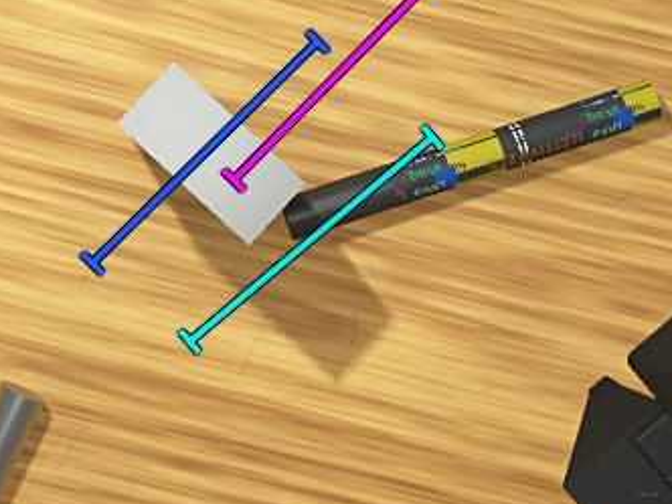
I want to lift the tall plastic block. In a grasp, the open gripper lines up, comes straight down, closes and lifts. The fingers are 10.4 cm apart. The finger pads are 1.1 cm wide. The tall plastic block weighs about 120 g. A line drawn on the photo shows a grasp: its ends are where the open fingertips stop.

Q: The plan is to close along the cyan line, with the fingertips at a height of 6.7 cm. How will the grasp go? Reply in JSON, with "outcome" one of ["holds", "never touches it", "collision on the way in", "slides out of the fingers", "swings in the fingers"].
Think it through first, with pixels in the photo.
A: Open fingertips: (189, 341) and (432, 137)
Way in: clear.
Between the pads: nothing. They close 0.8 cm to the side of it.
Answer: {"outcome": "never touches it"}
